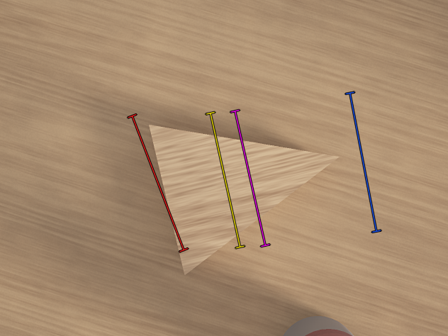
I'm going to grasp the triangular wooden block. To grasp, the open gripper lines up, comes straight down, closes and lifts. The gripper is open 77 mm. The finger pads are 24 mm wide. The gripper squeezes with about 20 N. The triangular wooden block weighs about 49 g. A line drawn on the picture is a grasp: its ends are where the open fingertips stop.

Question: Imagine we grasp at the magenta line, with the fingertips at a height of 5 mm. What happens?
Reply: It's held firmly, and lifts cleanly.
